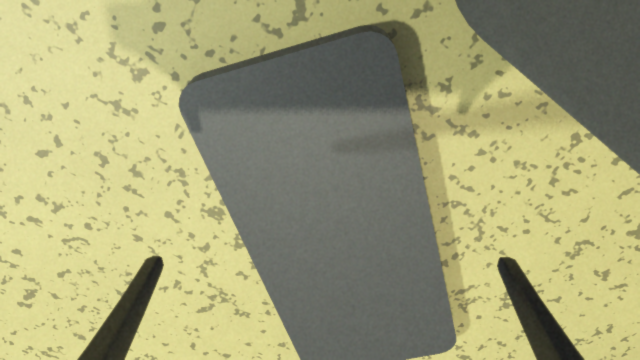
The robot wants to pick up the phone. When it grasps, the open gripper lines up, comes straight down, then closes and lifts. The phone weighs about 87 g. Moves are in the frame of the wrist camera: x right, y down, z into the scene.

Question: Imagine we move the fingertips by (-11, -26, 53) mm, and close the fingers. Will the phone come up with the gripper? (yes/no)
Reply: no
